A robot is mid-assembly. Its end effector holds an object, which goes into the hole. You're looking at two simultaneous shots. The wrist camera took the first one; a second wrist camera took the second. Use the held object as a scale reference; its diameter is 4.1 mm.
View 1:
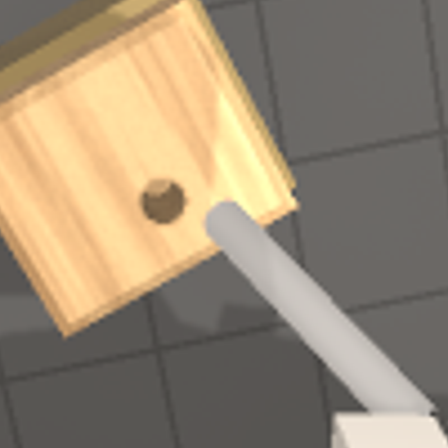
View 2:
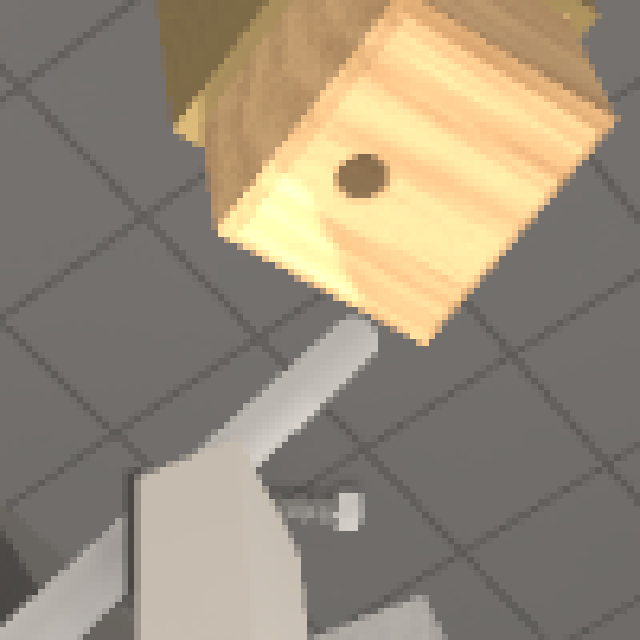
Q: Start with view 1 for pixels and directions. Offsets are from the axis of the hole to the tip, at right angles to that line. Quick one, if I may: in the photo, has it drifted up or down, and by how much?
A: Up, 1.7 mm
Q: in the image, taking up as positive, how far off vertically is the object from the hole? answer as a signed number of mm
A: +1.7 mm
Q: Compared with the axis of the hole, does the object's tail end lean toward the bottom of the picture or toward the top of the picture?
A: Down
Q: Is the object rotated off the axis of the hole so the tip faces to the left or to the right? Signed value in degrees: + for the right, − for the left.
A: -23
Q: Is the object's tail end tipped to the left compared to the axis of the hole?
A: No
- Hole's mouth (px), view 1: (163, 202)
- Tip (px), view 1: (222, 218)
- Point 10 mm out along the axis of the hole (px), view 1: (169, 218)
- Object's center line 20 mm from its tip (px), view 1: (334, 337)
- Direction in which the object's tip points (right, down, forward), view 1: [-0.48, -0.60, 0.64]
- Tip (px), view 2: (356, 338)
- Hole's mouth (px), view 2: (363, 179)
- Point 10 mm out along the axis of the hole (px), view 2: (378, 236)
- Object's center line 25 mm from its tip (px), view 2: (222, 463)
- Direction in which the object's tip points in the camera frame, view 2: [0.48, -0.36, 0.80]
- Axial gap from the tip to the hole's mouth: 20.5 mm
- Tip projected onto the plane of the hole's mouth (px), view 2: (328, 213)
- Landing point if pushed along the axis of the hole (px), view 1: (204, 186)
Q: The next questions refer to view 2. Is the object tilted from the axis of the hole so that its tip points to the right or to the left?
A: Right
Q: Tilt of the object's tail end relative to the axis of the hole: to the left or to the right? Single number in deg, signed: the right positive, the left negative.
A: -28
